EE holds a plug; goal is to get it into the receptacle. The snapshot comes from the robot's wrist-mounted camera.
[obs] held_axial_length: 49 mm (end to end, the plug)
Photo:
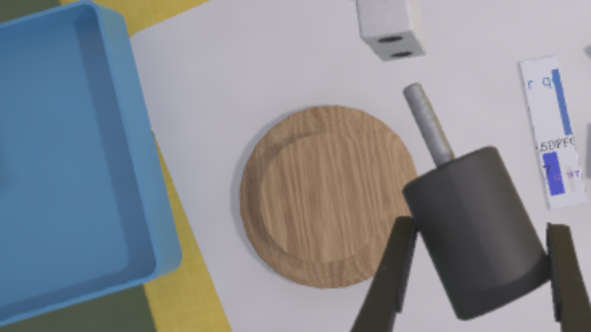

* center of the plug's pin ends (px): (415, 93)
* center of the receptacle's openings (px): (396, 47)
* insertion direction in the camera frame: [-0.15, -0.97, 0.17]
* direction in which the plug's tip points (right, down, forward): [-0.42, -0.89, 0.19]
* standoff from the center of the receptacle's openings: 0.0122 m
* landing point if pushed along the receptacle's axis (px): (407, 41)
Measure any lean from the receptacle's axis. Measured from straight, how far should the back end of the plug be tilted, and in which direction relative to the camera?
3°, away from the camera
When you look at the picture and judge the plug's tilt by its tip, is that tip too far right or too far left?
The tip is too far left.
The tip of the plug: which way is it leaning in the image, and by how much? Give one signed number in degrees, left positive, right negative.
16°
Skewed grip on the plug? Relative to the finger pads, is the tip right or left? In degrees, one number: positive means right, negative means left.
-28
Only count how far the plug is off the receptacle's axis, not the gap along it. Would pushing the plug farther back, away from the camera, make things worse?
No
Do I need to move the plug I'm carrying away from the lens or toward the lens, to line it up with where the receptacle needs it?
I need to move it away from the lens.
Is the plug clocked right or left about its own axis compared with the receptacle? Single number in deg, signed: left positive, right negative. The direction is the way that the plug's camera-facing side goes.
-1
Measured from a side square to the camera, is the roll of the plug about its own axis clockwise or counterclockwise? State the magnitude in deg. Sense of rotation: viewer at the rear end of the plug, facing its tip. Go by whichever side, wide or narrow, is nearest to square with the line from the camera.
counterclockwise, 1 degree
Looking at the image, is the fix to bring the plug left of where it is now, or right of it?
The fix is to bring it left.
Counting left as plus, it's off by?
-2.8 mm
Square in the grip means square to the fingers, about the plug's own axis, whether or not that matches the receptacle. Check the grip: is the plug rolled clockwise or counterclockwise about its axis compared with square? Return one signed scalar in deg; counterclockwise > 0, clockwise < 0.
+1
